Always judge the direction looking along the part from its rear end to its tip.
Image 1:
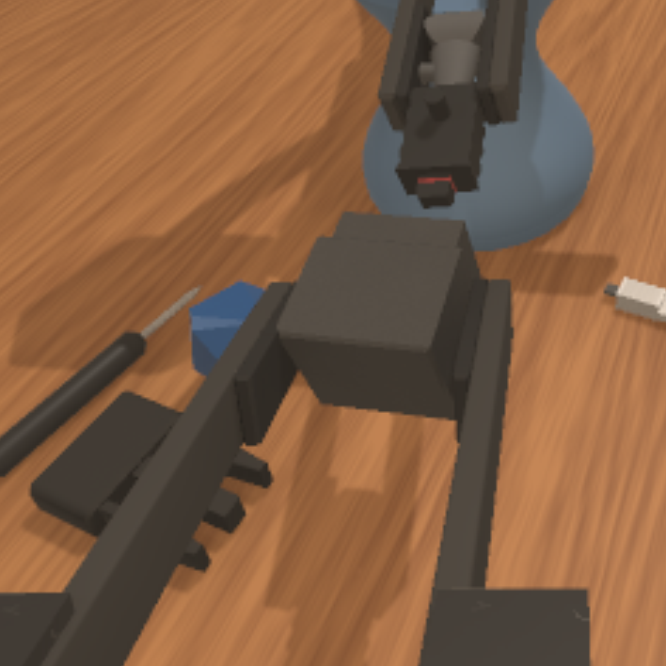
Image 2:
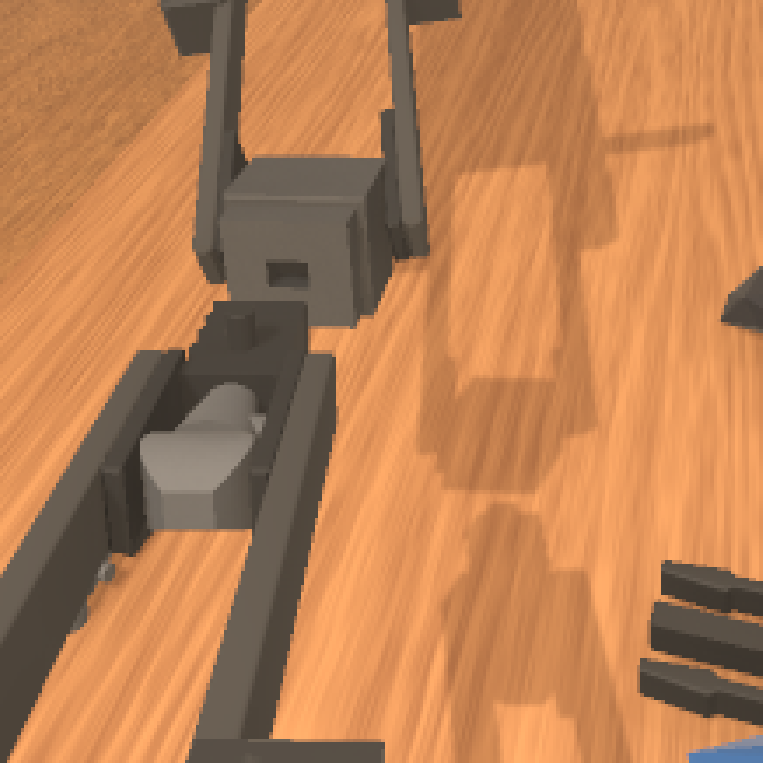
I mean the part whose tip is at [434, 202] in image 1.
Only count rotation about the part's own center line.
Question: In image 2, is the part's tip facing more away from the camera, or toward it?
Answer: Away
